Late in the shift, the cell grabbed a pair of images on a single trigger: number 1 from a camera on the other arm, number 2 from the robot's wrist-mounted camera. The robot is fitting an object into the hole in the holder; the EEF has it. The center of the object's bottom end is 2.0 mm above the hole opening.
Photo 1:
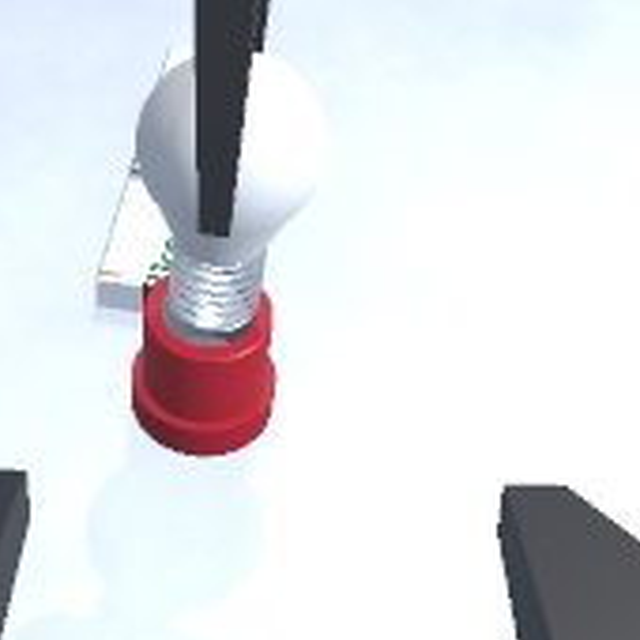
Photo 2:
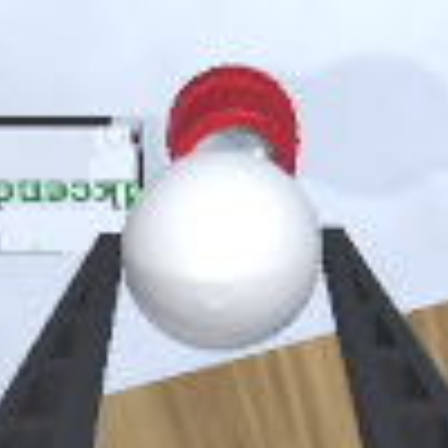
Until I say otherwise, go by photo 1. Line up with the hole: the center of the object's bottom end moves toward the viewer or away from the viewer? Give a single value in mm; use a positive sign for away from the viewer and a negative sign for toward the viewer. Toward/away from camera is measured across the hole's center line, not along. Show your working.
Photo 1: leading end at (213,301), hole at (208,310)
Photo 2: leading end at (230,170), hole at (233,170)
Let g be the gap along the axis, d the offset away from photo 1's camera, and s the offset to the right in photo 1
s ≈ 0.7 mm
In photo 1 it looks 1.8 mm out along the axis: 0.68 g + 0.74 d = 1.8
In photo 2 it looks -0.6 mm across the axis (right is positive): -1.0 d - 0.09 s = -0.6
Solving: g = 2.1 mm, d = 0.5 mm
Final answer: -0.5
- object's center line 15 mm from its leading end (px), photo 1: (220,240)
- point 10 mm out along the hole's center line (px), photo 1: (211,272)
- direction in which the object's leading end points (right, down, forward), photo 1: [-0.12, 0.69, 0.71]
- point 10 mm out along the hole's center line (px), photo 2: (233,189)
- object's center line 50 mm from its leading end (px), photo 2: (217,288)
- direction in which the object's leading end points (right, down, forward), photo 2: [0.00, -0.35, 0.94]
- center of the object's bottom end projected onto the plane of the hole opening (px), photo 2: (230,166)
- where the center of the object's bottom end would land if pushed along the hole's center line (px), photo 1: (212,308)
